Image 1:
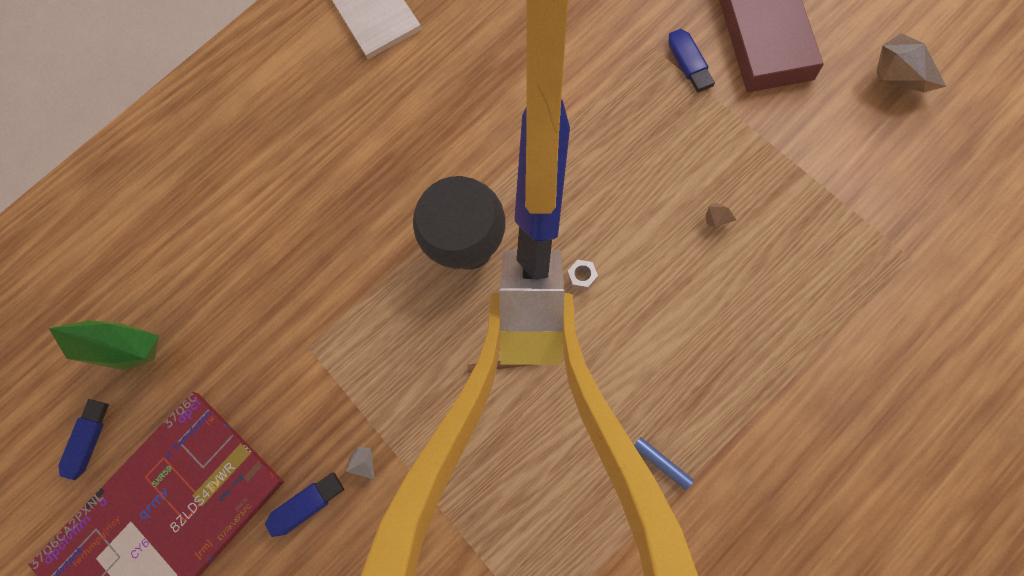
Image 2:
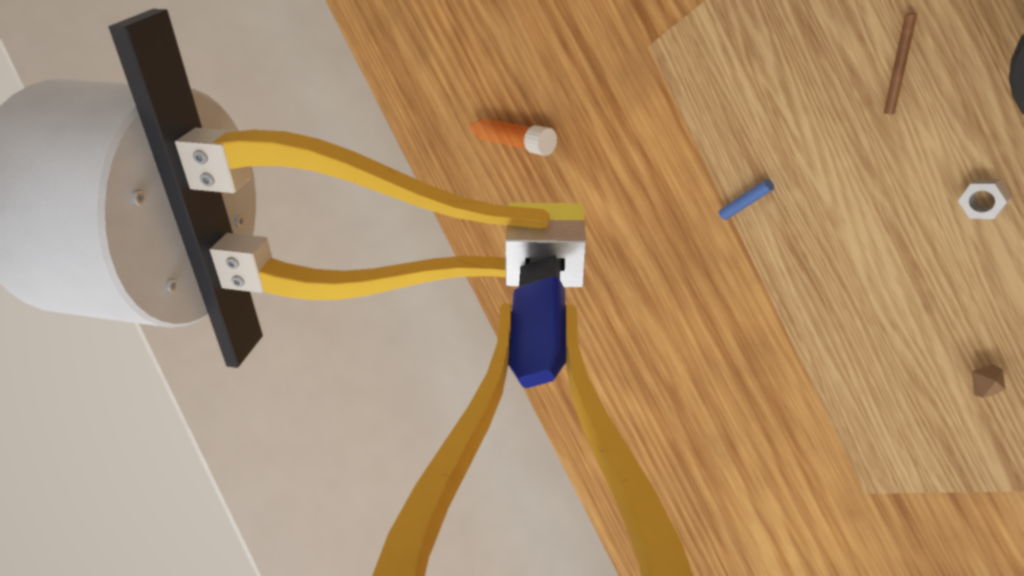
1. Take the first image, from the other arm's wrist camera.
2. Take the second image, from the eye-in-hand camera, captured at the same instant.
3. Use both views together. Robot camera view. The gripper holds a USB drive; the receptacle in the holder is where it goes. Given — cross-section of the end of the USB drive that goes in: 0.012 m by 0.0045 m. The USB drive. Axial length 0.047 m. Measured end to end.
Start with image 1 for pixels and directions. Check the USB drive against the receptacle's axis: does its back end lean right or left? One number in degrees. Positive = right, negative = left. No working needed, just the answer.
4
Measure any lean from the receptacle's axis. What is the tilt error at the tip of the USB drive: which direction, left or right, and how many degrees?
Left, 4°
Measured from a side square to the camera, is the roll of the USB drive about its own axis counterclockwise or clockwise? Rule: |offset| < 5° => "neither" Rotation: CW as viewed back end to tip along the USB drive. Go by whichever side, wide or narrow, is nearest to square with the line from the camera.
Counterclockwise
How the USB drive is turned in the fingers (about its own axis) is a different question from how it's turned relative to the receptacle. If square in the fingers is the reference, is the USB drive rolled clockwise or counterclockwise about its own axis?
Counterclockwise
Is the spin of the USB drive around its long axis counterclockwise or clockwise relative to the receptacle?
Counterclockwise
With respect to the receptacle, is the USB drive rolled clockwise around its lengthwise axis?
No
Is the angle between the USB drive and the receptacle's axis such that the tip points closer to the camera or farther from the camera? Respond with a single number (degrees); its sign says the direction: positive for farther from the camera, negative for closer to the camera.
1
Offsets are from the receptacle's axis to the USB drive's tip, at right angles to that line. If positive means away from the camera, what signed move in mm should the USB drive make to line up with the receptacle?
+1.6 mm
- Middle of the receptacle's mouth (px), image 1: (532, 268)
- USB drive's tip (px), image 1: (531, 269)
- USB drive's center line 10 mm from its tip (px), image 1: (534, 236)
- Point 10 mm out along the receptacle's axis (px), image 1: (532, 235)
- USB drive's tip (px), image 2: (540, 265)
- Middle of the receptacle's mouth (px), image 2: (545, 264)
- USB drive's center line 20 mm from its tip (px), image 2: (538, 308)
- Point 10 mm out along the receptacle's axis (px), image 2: (544, 283)
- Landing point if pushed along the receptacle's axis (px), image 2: (540, 264)
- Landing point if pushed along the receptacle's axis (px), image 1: (531, 270)
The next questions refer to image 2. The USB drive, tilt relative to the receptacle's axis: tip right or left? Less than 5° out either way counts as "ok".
ok
